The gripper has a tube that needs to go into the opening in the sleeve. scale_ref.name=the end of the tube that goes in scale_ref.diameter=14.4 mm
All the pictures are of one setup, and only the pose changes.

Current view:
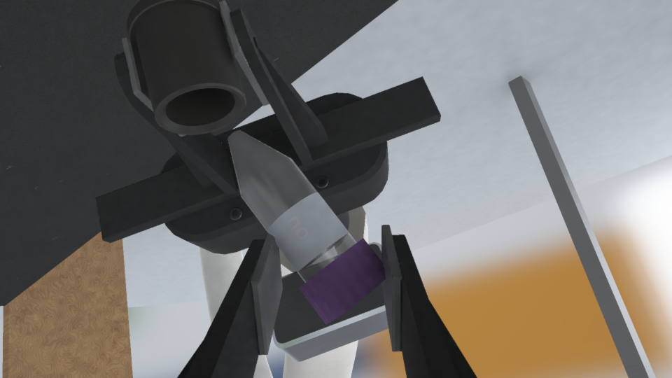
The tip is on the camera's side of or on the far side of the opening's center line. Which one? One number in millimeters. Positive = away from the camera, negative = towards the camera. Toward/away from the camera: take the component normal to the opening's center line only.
+5.0

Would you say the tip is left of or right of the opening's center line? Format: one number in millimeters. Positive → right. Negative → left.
+5.4
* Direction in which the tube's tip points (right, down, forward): [-0.61, -0.78, 0.14]

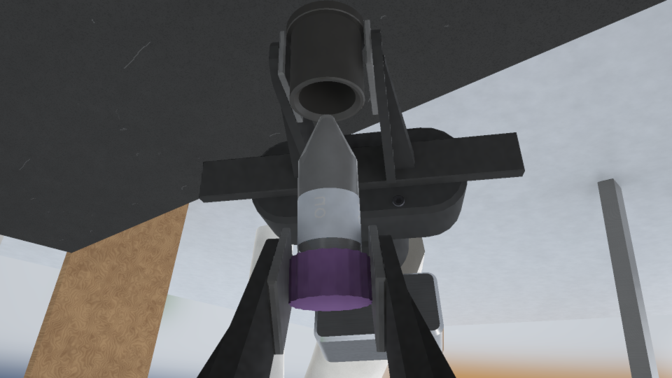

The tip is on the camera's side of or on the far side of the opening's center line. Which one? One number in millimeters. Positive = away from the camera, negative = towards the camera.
-3.0

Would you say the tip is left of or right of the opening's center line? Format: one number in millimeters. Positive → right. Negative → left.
-0.2
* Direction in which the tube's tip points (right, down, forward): [-0.03, -0.91, 0.42]

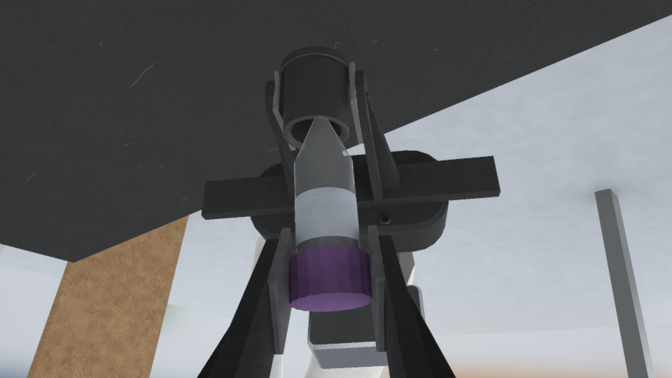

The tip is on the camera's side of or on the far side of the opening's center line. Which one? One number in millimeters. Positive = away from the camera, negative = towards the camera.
-19.6

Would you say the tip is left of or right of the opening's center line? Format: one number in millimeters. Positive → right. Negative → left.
+1.3
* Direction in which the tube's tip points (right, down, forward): [-0.06, -0.90, 0.44]

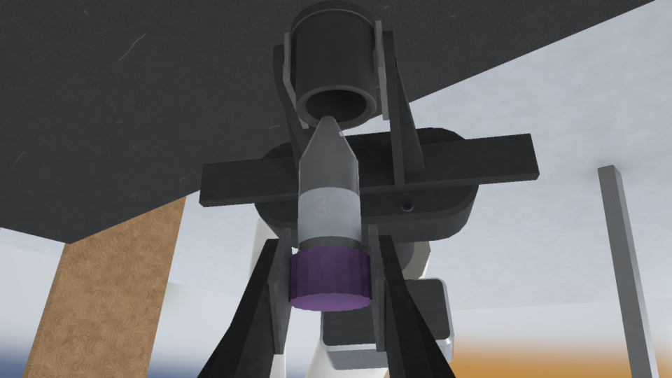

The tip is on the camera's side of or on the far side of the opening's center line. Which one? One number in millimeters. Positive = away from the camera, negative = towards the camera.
+3.9

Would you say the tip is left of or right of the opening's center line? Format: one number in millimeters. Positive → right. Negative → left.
-2.2
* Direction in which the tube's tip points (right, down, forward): [-0.02, -0.90, 0.44]

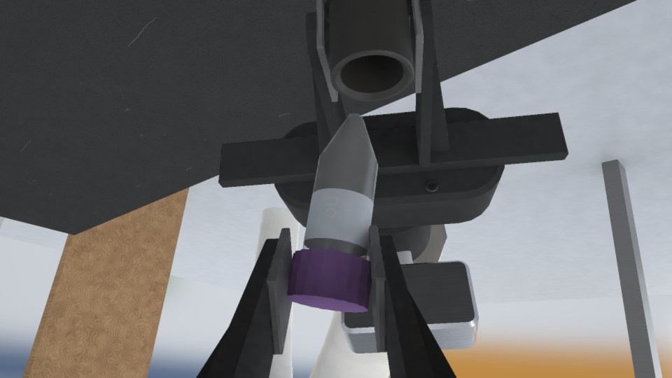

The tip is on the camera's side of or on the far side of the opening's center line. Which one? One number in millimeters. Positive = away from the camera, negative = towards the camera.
+7.3

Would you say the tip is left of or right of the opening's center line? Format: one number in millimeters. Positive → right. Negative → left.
-4.6
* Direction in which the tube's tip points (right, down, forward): [0.15, -0.91, 0.38]

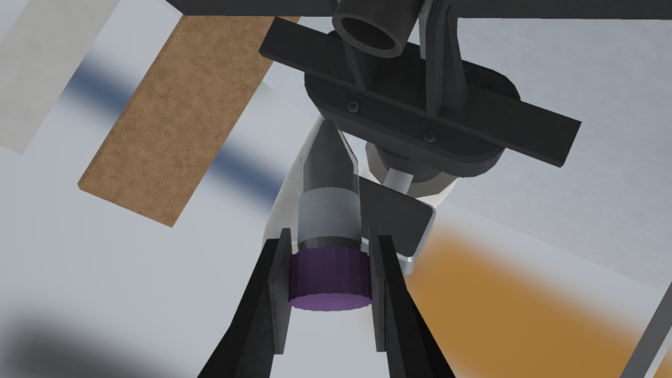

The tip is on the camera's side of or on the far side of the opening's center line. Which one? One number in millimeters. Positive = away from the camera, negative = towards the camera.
0.0

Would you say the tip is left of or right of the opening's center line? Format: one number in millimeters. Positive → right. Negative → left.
0.0
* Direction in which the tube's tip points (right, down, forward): [-0.02, -0.90, 0.44]

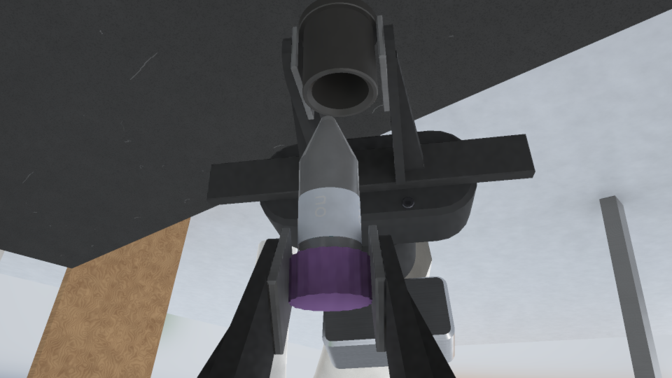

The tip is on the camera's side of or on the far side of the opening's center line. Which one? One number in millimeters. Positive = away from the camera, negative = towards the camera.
-0.8

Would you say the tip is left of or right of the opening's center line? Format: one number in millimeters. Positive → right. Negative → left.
-3.4
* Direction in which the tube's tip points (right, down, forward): [-0.02, -0.90, 0.44]

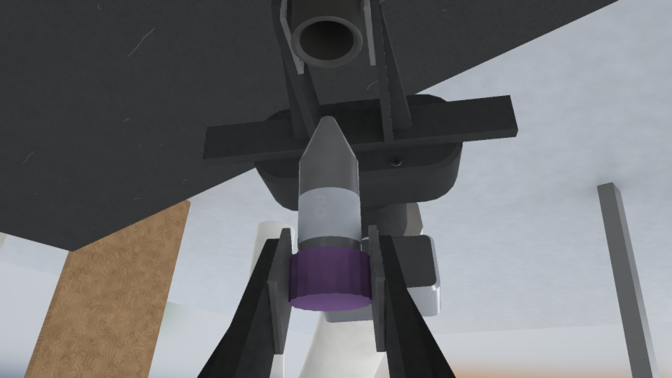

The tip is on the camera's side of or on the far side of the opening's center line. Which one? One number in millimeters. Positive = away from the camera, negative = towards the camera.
0.0

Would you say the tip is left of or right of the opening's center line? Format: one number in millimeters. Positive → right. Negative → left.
0.0
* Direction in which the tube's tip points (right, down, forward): [-0.02, -0.90, 0.44]
